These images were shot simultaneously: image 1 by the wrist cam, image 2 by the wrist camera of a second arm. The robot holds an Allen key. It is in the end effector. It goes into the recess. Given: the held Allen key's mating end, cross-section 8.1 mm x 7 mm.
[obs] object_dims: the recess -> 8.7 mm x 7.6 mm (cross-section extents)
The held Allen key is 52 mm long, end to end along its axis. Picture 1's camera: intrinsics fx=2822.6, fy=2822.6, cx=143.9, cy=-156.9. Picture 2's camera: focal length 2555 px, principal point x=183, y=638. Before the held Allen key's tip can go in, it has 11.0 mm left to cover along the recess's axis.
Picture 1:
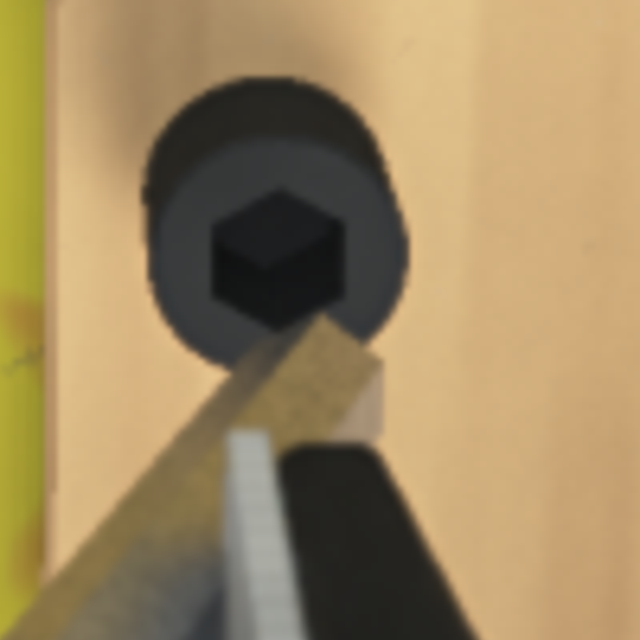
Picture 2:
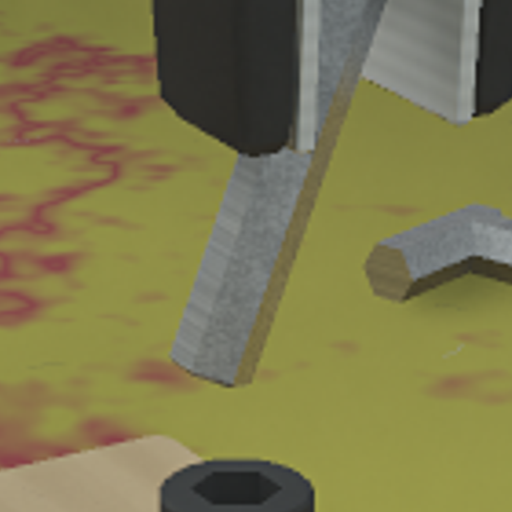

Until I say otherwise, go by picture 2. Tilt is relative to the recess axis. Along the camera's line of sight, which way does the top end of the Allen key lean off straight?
Away from the camera

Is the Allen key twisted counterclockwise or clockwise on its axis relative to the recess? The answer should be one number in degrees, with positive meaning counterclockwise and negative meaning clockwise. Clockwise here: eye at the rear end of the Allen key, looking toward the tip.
0

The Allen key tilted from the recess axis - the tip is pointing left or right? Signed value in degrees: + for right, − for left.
-19

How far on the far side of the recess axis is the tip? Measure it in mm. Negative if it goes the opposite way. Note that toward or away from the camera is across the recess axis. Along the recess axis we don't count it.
1.5

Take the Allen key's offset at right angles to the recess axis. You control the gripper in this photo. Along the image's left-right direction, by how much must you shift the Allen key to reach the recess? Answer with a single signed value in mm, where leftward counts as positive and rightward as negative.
-2.6 mm

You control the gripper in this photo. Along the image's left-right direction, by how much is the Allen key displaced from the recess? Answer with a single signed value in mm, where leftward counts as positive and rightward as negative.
+2.6 mm
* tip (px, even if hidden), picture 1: x=321, y=384
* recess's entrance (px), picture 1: x=278, y=260
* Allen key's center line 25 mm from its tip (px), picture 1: x=160, y=593
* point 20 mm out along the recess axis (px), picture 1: x=309, y=412
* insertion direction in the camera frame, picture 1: [-0.03, -0.23, 0.97]
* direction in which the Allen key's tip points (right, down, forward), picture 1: [0.34, -0.20, 0.92]
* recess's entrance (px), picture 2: x=236, y=488
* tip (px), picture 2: x=208, y=374
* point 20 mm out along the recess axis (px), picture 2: x=236, y=288
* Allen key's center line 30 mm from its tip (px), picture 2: x=316, y=63
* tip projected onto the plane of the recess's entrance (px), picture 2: x=209, y=481
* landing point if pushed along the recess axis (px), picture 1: x=304, y=303

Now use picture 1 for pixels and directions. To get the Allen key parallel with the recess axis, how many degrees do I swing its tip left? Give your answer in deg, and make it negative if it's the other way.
21

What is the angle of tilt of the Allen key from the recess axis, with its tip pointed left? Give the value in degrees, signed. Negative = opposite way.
-21
